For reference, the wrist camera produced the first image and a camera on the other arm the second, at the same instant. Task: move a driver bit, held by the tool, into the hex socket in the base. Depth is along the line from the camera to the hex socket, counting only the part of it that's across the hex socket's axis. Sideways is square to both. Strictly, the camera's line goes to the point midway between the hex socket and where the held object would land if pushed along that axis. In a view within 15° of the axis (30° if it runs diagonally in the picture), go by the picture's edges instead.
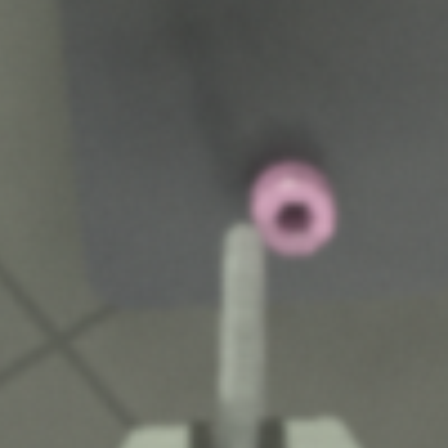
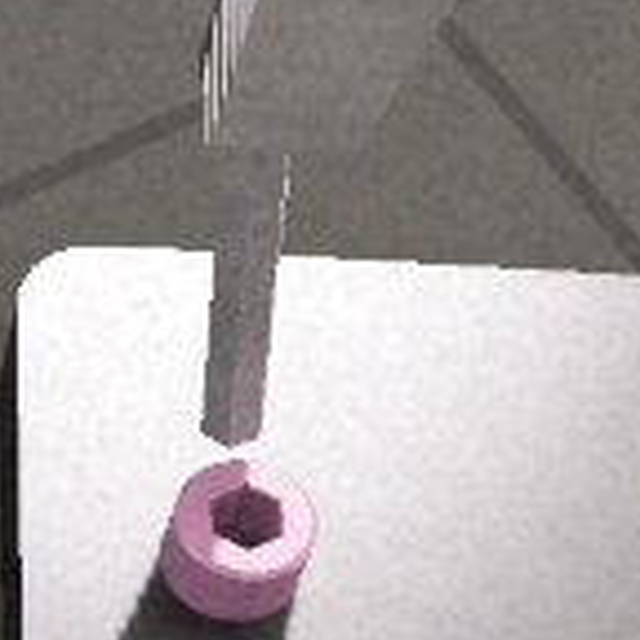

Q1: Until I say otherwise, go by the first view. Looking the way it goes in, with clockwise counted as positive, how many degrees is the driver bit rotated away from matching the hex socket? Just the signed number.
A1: +10
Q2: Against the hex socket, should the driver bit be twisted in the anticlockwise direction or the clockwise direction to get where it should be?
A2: anticlockwise
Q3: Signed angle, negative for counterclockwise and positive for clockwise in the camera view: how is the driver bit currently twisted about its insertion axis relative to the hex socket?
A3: 10°
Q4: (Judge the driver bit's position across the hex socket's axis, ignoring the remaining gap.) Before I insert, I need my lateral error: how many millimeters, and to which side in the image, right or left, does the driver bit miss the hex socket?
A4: 5.8 mm, left
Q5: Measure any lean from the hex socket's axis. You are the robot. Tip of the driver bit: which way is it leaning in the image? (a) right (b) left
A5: a
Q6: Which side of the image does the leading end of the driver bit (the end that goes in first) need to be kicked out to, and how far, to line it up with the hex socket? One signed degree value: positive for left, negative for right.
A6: 3°
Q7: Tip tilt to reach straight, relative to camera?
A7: 8° away from the camera.
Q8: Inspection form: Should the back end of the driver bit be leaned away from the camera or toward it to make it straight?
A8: The back end should be leaned 8° toward the camera.
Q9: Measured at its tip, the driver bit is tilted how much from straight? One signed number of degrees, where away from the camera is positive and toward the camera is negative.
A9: -8°
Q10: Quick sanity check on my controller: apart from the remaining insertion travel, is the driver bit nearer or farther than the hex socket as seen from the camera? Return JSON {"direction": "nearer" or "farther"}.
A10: {"direction": "farther"}
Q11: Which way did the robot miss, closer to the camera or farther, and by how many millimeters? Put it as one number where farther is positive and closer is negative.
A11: +0.7 mm
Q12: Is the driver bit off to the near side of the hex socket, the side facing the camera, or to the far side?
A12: far
